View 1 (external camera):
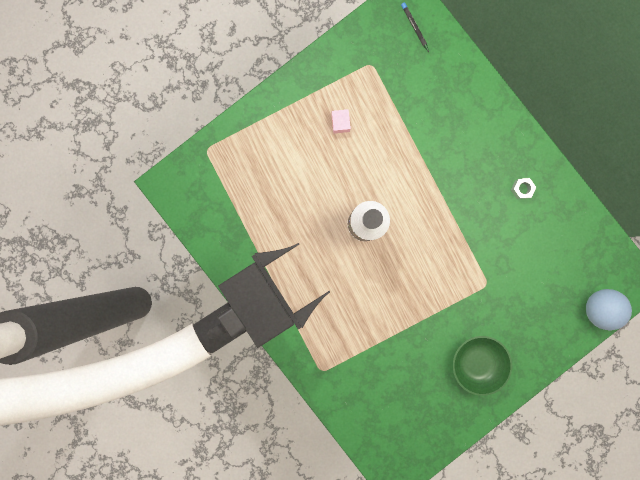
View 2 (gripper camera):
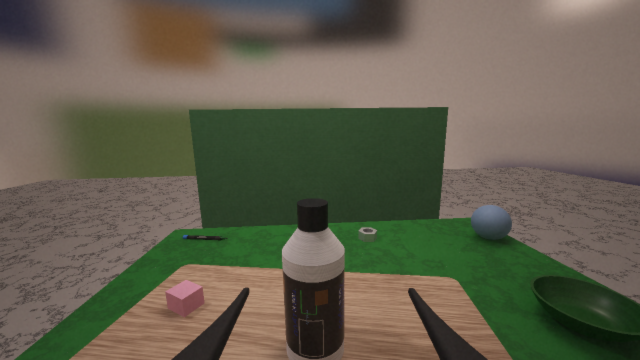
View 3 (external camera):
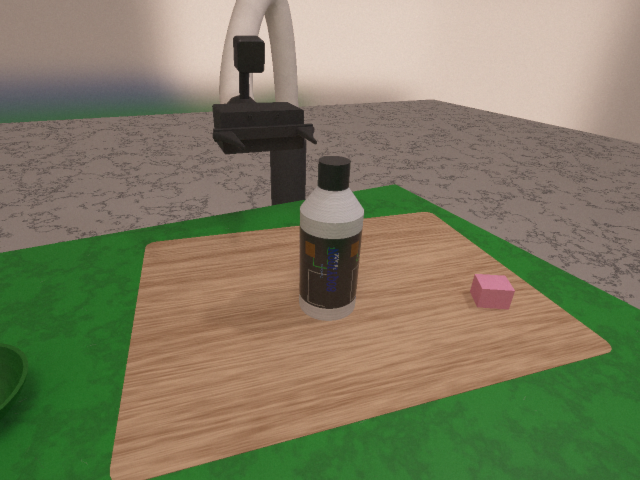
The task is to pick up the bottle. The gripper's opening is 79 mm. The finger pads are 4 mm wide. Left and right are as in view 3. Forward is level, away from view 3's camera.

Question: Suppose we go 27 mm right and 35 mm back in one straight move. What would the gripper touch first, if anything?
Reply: Nothing
